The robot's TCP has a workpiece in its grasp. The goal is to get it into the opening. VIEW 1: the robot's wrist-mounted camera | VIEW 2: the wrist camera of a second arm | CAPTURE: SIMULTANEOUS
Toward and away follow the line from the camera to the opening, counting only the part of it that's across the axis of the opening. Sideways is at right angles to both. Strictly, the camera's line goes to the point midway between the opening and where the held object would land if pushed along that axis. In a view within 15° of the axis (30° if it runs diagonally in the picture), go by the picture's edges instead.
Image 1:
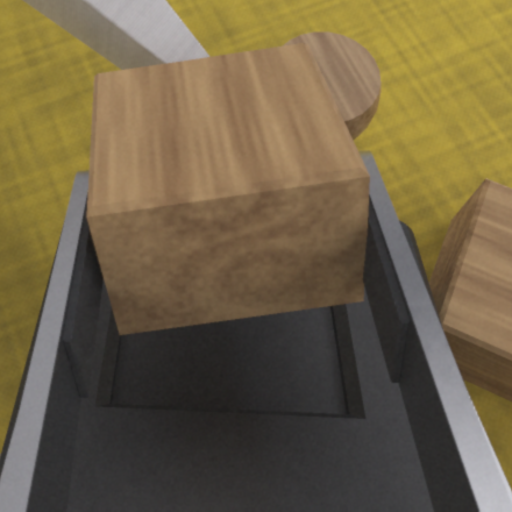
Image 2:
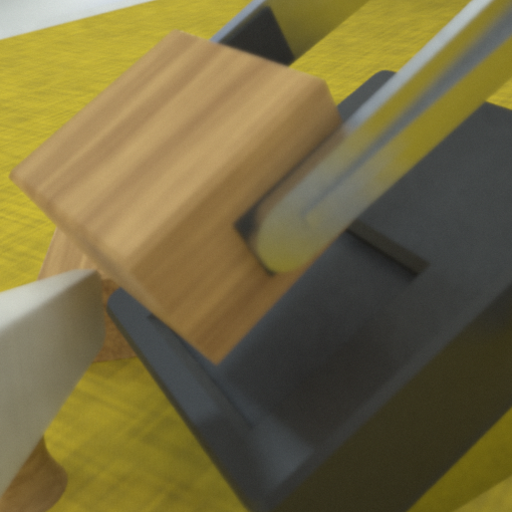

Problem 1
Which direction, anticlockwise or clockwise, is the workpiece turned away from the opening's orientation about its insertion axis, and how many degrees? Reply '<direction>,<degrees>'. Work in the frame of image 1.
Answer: anticlockwise,7

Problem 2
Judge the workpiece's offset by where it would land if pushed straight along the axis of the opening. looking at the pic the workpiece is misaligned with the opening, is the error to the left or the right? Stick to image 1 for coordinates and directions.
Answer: to the left

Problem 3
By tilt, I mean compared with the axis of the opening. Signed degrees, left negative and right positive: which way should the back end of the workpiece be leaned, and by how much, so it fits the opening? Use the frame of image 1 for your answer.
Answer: +7°

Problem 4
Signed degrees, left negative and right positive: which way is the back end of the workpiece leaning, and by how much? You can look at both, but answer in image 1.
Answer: -7°

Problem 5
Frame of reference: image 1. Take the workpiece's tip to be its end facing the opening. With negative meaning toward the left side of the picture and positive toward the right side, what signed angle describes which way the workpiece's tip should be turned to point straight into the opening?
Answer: -7°

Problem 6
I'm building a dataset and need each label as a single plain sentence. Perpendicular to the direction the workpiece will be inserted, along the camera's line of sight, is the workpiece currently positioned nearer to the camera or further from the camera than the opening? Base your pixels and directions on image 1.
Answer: It is positioned further from the camera.

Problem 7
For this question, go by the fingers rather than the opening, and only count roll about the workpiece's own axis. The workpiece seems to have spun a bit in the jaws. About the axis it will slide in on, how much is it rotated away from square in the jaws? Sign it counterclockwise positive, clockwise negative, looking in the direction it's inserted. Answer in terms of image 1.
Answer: 4°

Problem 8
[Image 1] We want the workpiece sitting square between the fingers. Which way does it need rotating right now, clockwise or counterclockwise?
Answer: It needs rotating clockwise, by 4°.
